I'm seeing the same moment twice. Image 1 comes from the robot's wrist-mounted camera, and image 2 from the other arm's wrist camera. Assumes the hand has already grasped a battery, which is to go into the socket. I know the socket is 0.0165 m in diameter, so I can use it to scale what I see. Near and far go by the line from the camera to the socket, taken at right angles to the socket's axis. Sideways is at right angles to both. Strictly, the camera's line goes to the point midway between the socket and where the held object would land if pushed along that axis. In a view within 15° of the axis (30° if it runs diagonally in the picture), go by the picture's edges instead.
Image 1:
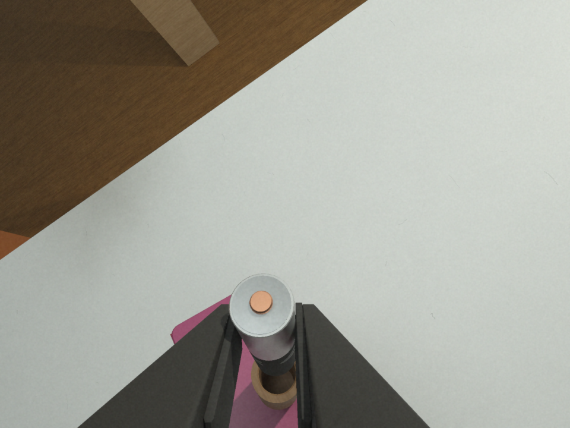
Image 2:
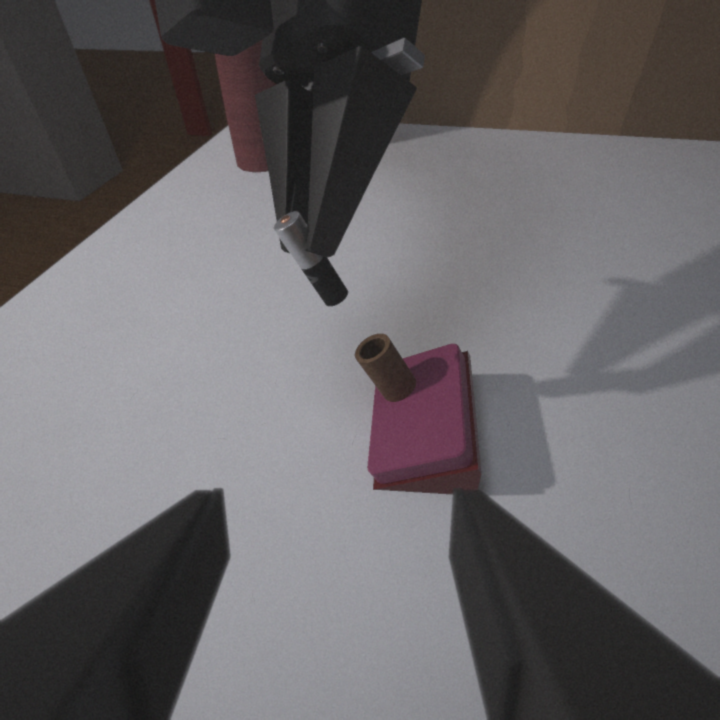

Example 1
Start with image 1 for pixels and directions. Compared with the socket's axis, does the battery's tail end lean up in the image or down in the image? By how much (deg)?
0 degrees
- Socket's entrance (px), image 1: [277, 373]
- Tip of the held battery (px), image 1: [275, 353]
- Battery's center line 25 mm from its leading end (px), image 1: [270, 333]
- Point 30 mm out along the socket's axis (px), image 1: [275, 359]
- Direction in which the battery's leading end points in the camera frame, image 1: [0.04, 0.57, 0.82]
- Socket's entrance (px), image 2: [372, 347]
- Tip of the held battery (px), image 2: [336, 297]
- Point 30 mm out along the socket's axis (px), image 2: [346, 311]
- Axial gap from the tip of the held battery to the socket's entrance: 4.0 cm
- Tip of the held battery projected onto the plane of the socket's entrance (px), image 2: [371, 347]
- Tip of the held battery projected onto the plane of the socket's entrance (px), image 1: [277, 373]
